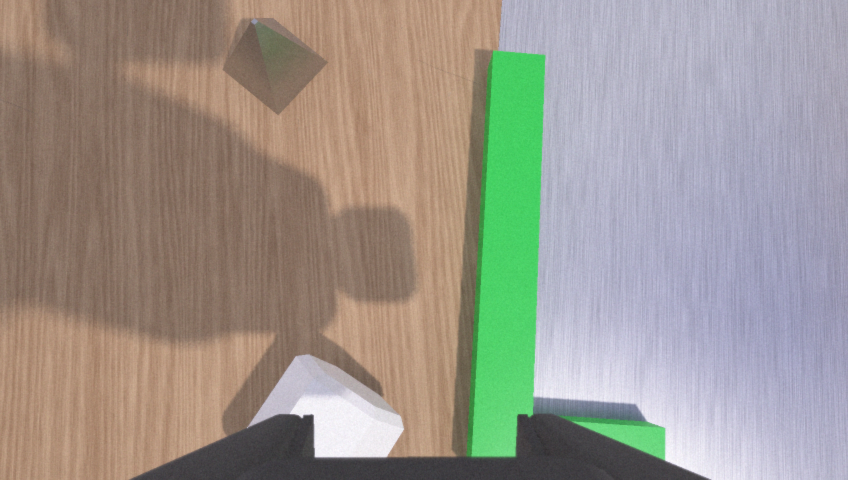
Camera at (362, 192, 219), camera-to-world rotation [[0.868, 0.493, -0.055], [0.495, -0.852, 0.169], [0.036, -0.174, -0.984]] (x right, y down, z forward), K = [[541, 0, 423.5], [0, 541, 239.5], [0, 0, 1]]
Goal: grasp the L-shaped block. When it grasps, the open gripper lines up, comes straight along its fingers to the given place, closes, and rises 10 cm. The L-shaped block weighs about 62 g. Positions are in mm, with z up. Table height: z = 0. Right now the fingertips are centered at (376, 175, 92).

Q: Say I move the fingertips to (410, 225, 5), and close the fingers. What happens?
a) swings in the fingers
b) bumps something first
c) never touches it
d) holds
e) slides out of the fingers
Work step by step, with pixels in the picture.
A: Open fingertips: (492, 322) and (605, 323)
Their height above the table: 5 mm
Way in: a finger hits the L-shaped block at (495, 345).
Answer: b

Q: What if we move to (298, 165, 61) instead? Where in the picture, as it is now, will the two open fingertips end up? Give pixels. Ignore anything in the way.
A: (81, 307) and (240, 307)

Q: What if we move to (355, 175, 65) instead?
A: (267, 378) and (431, 378)
